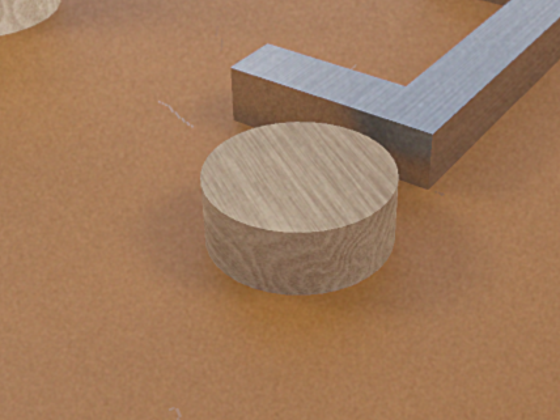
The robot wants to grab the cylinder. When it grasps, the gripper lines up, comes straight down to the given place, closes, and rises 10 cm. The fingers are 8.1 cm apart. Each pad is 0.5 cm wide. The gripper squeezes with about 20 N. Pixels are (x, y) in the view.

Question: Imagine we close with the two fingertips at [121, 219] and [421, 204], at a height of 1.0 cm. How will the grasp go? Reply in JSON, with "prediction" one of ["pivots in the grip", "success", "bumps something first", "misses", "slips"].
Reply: {"prediction": "success"}
